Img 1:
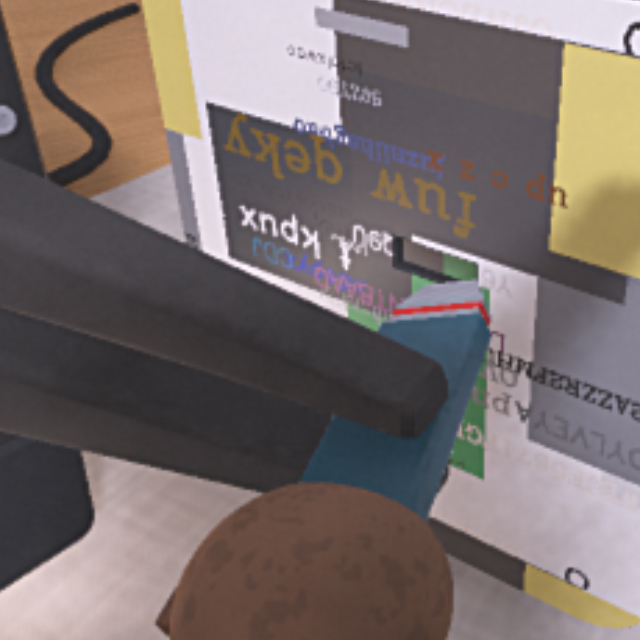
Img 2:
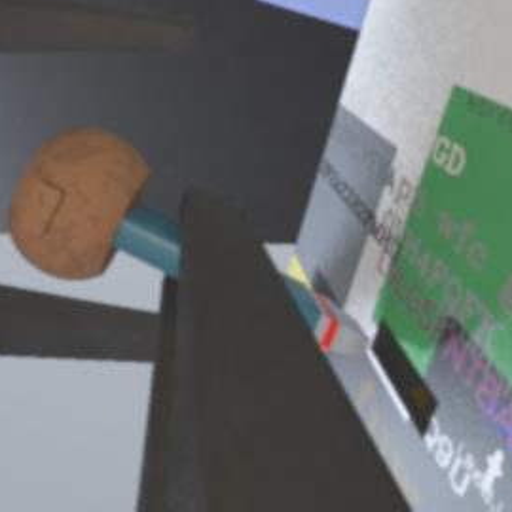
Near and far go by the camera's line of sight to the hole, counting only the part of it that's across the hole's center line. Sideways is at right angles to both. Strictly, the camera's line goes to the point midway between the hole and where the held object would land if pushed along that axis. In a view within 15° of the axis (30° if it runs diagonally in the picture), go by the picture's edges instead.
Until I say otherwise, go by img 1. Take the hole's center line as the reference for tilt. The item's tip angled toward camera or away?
away

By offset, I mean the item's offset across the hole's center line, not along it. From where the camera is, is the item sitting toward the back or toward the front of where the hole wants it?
front

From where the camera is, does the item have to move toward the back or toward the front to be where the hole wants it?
back

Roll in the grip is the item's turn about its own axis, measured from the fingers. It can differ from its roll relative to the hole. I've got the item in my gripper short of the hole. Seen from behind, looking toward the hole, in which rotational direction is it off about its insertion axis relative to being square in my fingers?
Counter-clockwise

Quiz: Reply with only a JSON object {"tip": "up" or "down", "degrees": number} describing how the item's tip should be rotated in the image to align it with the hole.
{"tip": "down", "degrees": 19}

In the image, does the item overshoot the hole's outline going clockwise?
No.

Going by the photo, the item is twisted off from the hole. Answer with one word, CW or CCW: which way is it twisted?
CCW

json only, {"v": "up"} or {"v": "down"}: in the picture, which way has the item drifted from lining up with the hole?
{"v": "down"}

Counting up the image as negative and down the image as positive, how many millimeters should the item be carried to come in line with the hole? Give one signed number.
-4.7 mm
